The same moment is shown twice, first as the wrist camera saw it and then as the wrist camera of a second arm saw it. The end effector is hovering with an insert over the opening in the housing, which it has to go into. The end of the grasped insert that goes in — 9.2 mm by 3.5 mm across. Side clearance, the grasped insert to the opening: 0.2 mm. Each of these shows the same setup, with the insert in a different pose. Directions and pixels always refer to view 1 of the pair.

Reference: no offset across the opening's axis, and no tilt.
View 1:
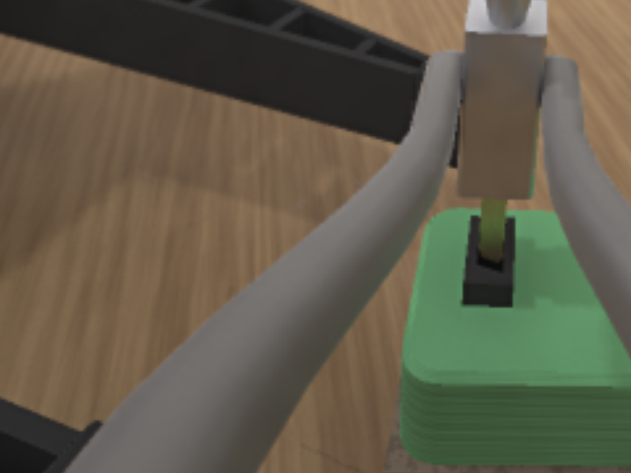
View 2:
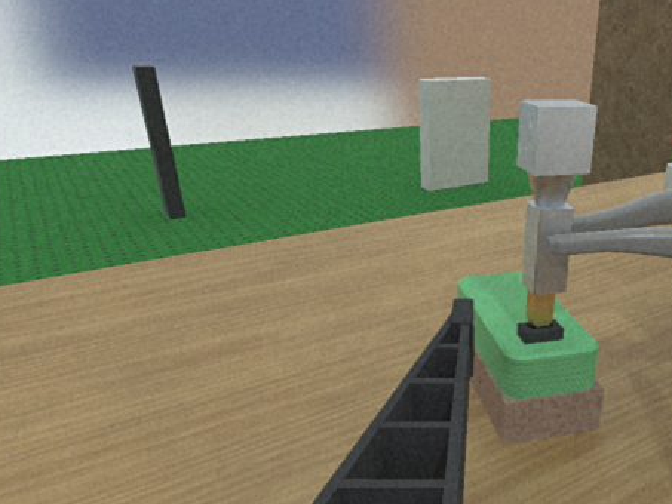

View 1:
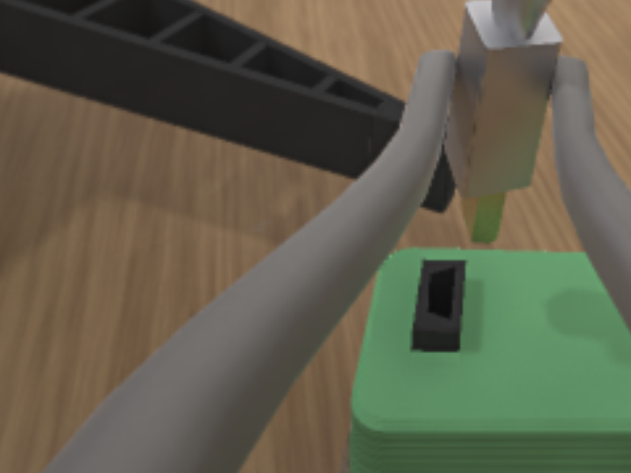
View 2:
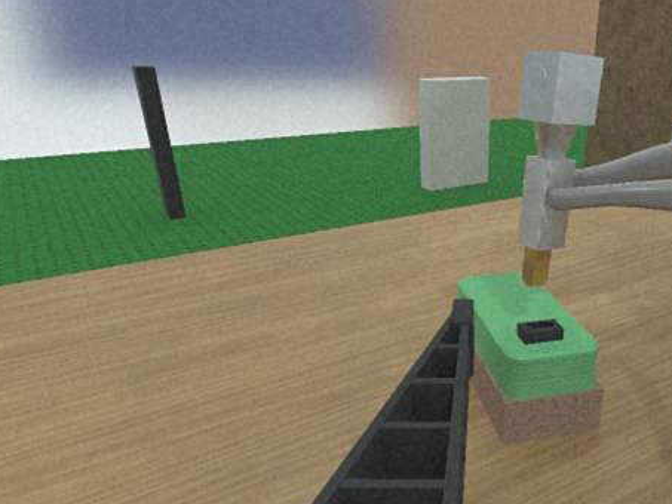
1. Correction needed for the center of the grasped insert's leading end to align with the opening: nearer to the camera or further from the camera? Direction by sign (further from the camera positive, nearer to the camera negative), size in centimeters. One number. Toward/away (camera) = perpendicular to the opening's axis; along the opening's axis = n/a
-0.1
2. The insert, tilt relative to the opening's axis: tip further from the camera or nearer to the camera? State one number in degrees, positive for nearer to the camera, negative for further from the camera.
-5
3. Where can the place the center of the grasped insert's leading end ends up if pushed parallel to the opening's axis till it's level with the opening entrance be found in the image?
(469, 287)

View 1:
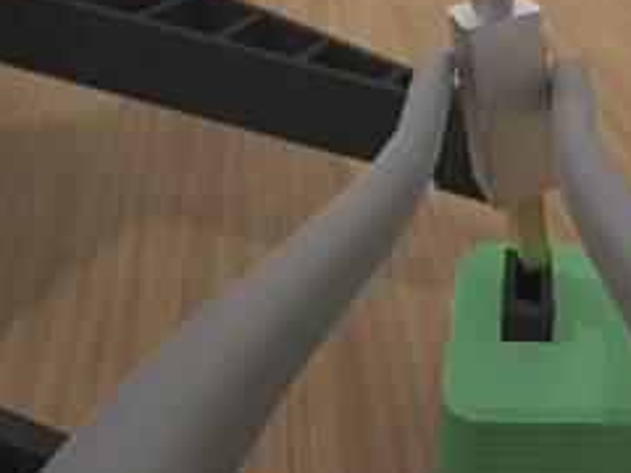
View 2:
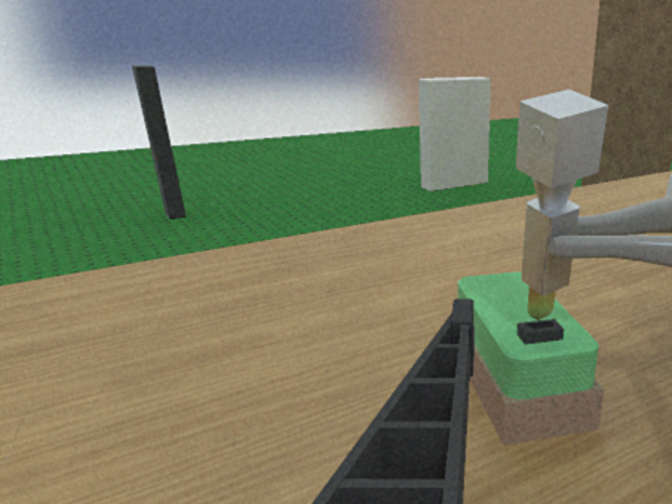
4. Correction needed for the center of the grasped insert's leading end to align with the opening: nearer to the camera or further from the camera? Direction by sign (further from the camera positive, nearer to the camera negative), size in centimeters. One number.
0.0
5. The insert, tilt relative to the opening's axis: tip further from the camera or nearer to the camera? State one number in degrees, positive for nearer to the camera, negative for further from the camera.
3
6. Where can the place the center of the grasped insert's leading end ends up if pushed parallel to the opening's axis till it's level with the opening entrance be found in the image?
(529, 279)

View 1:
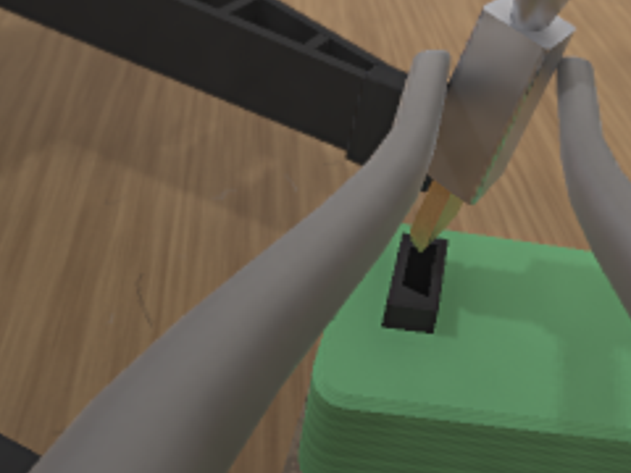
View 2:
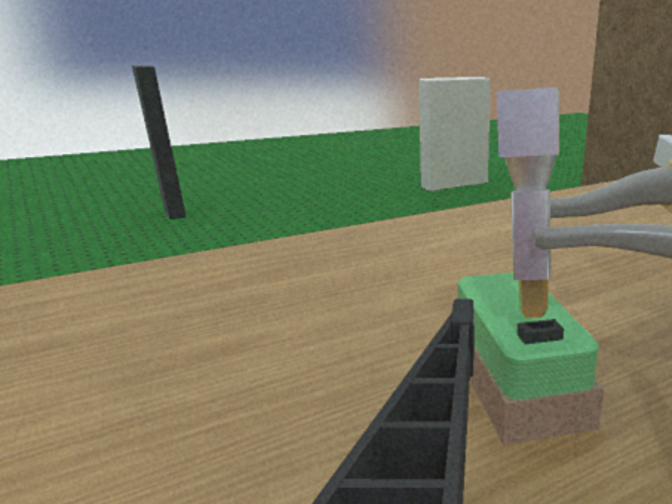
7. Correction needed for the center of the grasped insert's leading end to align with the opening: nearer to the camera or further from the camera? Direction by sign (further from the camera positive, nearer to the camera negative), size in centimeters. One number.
-0.3
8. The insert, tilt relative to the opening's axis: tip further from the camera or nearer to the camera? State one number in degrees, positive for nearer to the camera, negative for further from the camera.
1
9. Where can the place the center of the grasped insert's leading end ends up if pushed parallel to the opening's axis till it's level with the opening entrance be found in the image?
(422, 253)

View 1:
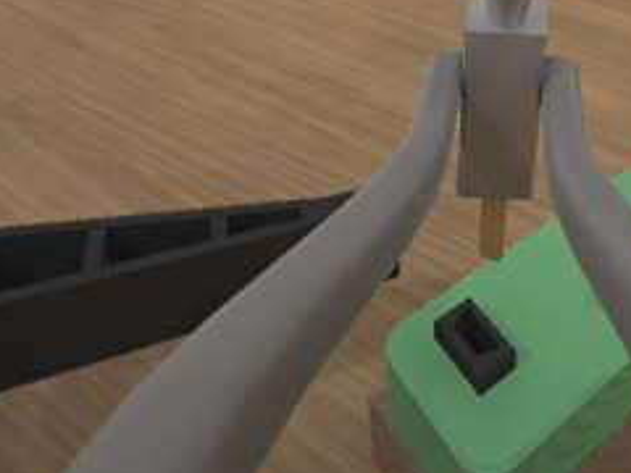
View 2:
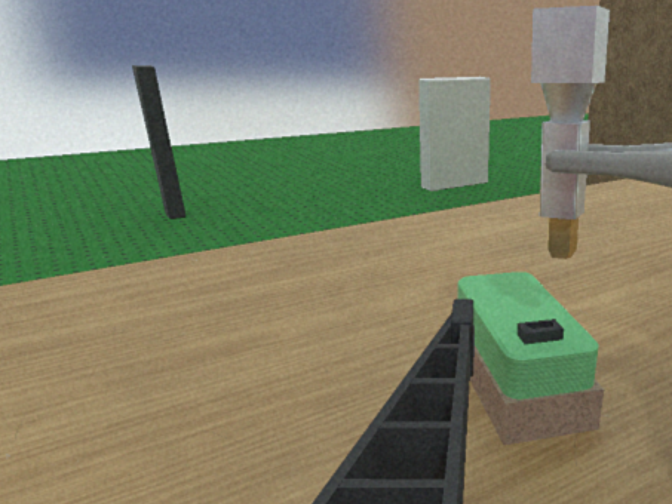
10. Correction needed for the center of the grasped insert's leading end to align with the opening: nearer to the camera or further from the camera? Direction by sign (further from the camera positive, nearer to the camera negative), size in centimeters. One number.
0.4
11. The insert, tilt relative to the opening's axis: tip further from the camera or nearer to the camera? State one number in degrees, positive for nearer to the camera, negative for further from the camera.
3
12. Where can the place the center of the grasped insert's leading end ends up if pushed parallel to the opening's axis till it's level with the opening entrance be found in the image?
(490, 353)

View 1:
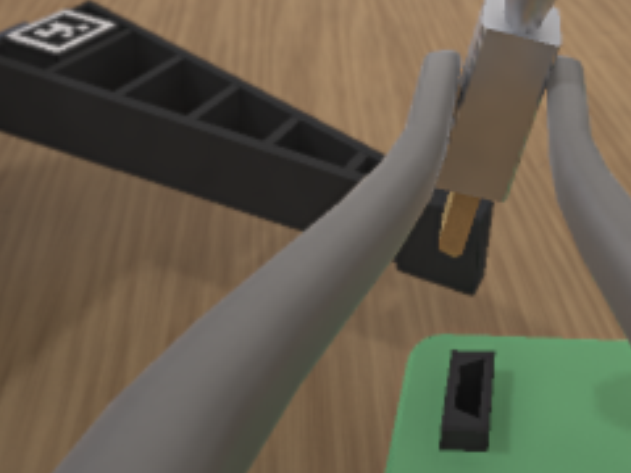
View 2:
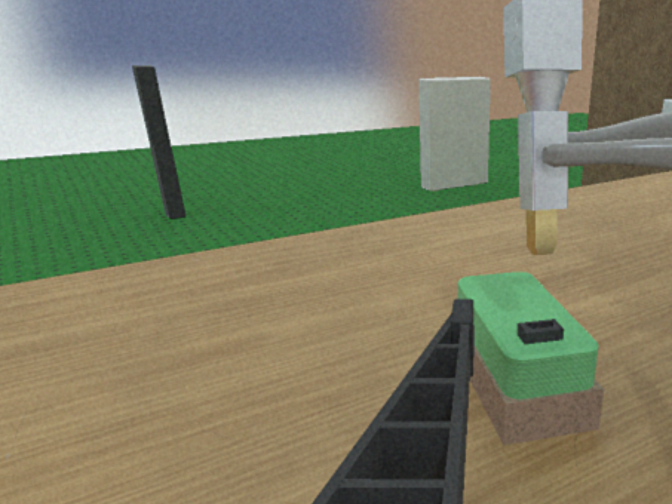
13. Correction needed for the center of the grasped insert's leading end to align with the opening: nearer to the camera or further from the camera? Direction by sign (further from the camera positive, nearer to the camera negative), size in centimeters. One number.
-0.3
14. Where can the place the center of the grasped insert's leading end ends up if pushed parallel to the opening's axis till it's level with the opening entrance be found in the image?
(443, 370)
